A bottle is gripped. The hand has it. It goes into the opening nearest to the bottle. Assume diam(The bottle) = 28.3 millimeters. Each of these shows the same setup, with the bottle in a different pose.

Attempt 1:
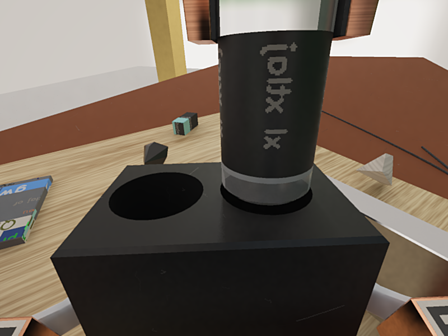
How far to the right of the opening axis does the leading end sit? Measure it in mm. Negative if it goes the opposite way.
0
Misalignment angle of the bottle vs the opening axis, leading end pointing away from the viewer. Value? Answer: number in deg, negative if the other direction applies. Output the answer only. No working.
0.0

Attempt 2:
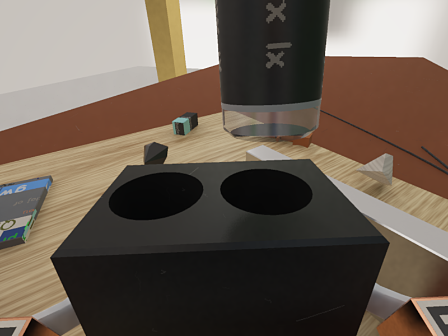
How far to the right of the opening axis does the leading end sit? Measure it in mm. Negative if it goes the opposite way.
0
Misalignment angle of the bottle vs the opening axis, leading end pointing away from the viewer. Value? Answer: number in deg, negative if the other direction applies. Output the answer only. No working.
-2.7

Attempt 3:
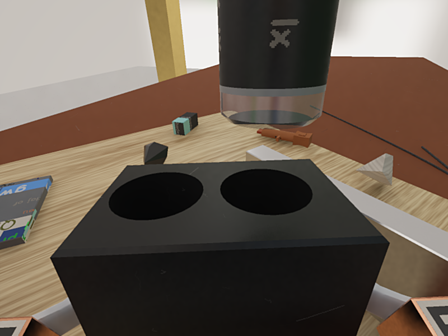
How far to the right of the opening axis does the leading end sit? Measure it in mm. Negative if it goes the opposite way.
0
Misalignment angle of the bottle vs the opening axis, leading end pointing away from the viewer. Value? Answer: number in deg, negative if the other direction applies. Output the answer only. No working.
0.0

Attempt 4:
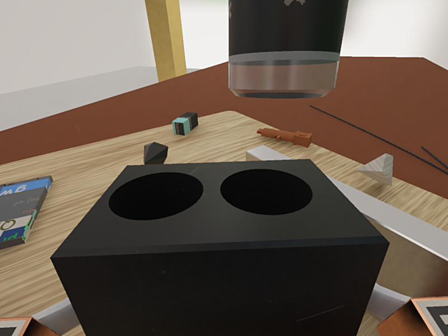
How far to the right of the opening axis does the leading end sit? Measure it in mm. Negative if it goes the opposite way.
+2
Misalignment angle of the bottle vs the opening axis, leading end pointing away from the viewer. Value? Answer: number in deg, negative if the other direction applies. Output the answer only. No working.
-3.9

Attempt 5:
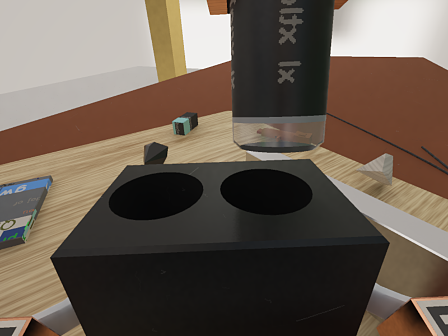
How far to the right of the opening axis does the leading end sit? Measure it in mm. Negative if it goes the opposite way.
+3
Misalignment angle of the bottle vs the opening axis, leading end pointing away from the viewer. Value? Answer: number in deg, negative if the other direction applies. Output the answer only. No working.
-11.1

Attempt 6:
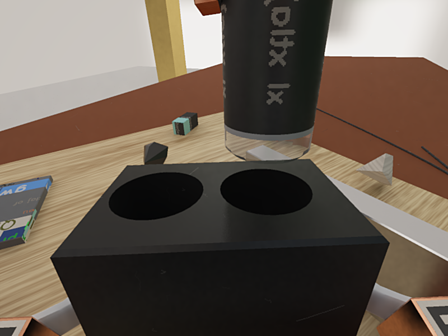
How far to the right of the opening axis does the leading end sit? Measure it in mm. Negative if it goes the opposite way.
0
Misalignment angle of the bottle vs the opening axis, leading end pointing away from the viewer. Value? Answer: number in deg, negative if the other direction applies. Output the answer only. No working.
+1.6
